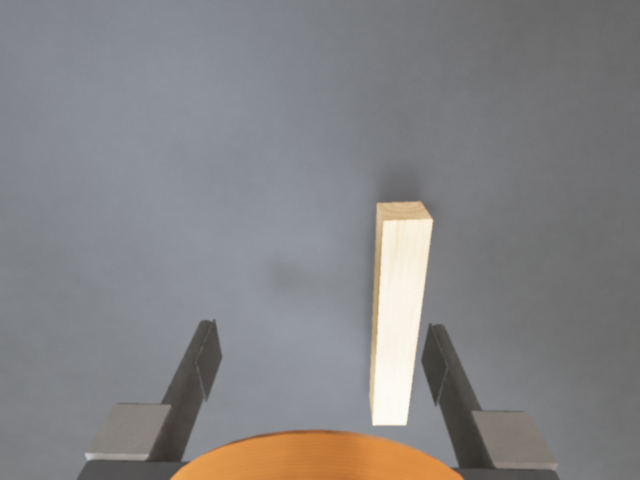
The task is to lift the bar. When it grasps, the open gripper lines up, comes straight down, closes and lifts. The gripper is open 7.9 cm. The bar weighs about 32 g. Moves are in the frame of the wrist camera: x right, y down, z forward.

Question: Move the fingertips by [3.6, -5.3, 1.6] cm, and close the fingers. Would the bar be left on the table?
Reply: No.
